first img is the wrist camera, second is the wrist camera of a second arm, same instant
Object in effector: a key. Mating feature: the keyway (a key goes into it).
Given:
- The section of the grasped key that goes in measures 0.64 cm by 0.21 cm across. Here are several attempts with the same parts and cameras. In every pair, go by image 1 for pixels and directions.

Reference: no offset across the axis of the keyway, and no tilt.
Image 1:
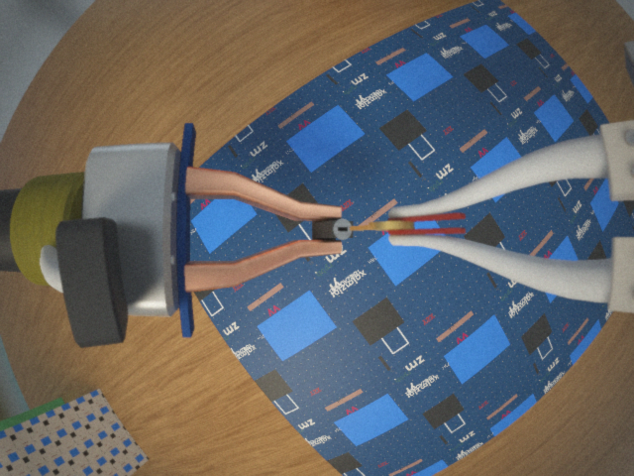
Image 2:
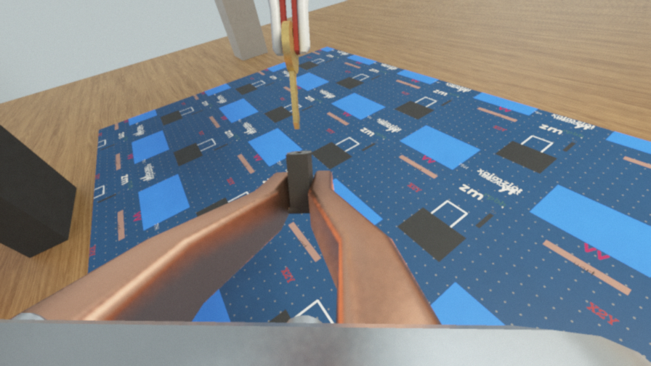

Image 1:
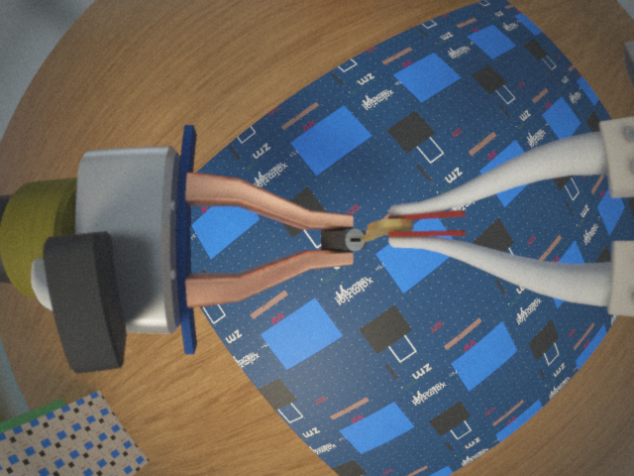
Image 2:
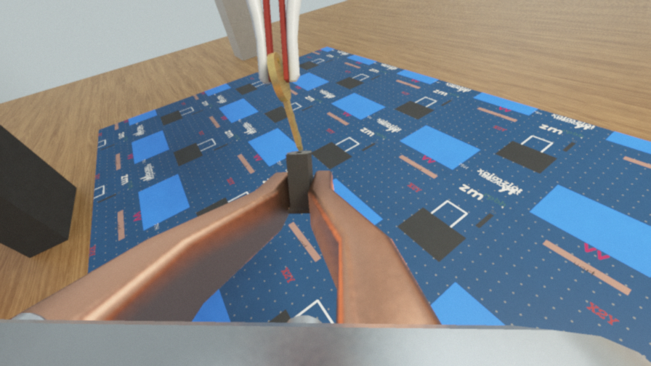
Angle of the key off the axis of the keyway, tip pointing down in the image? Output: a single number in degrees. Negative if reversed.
9
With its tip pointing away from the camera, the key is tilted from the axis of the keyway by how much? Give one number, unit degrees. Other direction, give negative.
14
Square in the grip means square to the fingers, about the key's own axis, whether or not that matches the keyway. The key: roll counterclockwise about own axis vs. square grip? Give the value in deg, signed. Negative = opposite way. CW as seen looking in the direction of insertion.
0
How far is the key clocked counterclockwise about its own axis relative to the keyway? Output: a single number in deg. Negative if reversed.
-1
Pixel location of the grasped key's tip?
(364,239)
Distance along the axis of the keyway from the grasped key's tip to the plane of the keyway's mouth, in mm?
0.5 mm
